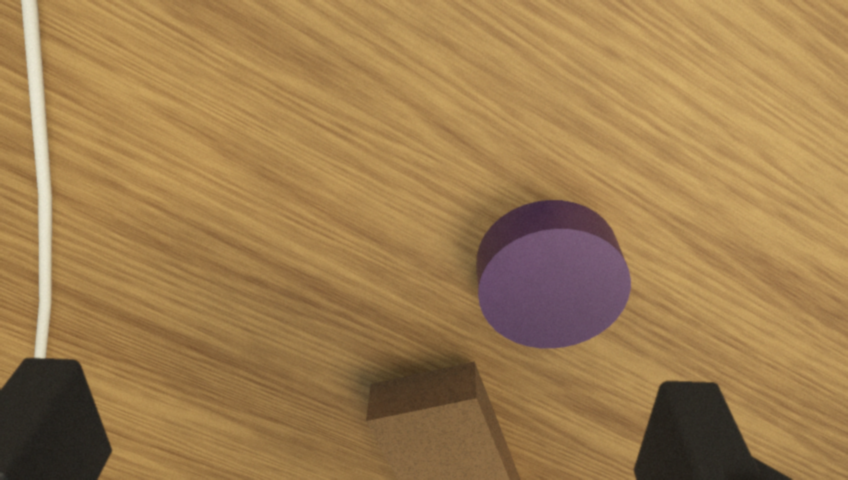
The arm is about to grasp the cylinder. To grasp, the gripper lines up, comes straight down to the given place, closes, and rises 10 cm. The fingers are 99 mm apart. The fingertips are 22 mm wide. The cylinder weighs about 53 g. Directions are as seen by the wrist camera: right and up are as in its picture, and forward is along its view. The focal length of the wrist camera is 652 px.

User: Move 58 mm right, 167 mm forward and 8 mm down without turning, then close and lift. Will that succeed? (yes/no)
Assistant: no

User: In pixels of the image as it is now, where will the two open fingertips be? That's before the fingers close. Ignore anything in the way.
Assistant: (421, 326) and (647, 334)

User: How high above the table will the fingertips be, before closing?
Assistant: 8 mm

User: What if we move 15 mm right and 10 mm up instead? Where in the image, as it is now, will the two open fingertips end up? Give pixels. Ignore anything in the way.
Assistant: (182, 353) and (729, 373)

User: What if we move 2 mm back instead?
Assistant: (94, 409) and (647, 430)

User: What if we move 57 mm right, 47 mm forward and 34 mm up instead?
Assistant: (413, 225) and (805, 238)

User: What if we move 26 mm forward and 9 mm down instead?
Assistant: (158, 418) and (604, 434)

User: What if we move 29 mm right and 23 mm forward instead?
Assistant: (284, 380) and (741, 396)
